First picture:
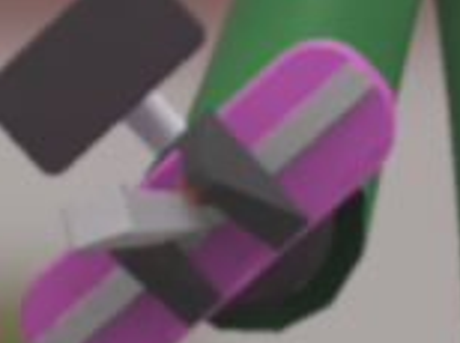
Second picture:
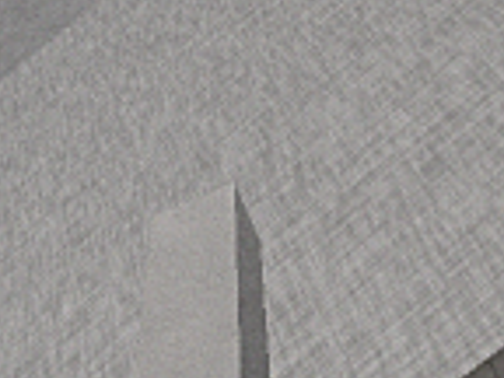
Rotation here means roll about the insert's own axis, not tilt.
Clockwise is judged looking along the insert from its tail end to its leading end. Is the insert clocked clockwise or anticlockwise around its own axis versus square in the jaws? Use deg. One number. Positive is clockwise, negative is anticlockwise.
-23.3
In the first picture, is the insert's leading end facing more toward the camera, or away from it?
Toward
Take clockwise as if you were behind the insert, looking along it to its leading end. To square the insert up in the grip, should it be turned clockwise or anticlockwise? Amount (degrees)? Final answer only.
Clockwise, 23.3°
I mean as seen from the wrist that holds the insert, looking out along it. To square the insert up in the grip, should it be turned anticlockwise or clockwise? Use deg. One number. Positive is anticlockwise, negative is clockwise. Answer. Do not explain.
-23.3
